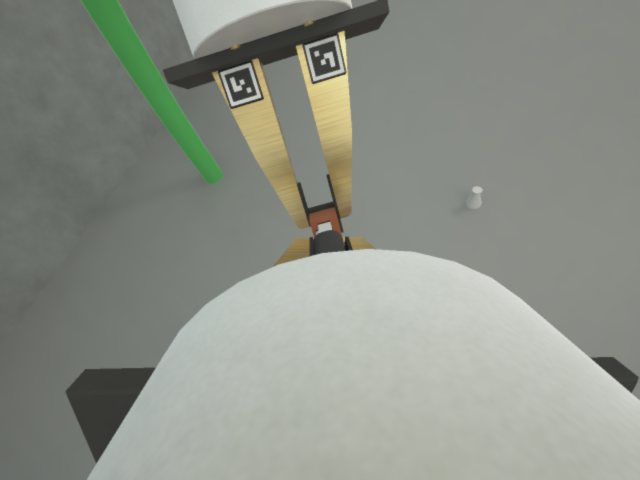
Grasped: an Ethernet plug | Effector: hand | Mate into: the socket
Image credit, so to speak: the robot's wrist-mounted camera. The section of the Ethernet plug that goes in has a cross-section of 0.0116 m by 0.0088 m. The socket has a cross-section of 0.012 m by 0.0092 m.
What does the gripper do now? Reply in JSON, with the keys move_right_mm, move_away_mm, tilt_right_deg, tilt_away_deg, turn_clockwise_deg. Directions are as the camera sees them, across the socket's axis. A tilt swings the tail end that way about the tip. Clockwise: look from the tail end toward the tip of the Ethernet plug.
{"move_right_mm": 0.0, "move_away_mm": -0.1, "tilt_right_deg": 0, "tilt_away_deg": 0, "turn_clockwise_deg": 0}
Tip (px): (326, 233)
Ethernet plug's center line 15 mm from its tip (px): (328, 243)
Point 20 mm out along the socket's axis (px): (328, 247)
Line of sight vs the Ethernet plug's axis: 21°
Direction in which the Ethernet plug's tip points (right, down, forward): [-0.03, -0.37, 0.93]
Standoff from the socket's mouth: 1.0 mm
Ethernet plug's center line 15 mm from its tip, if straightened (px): (328, 243)
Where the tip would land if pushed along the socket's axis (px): (326, 232)
